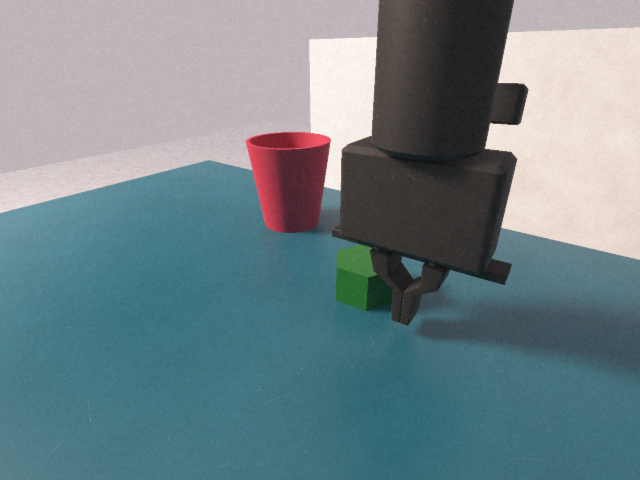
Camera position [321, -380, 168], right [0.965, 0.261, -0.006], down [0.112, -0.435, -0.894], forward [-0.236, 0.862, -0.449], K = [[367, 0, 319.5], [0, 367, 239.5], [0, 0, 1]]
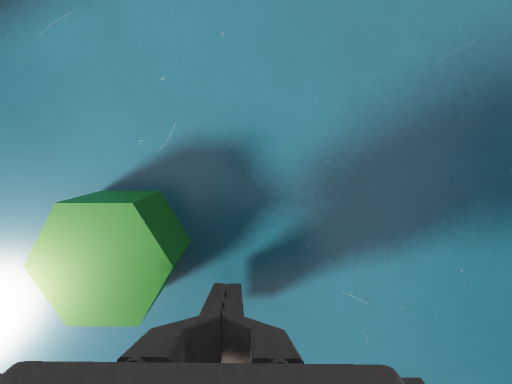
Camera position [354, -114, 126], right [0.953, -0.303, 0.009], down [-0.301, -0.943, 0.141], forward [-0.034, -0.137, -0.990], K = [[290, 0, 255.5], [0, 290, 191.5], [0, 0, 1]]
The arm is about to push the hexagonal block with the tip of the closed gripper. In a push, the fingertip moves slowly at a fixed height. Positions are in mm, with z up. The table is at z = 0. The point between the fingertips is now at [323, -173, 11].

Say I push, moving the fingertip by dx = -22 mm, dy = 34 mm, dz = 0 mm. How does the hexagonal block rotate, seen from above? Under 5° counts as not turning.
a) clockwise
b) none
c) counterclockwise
c

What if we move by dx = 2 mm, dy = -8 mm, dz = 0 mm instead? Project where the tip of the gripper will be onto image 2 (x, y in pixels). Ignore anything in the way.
[236, 319]
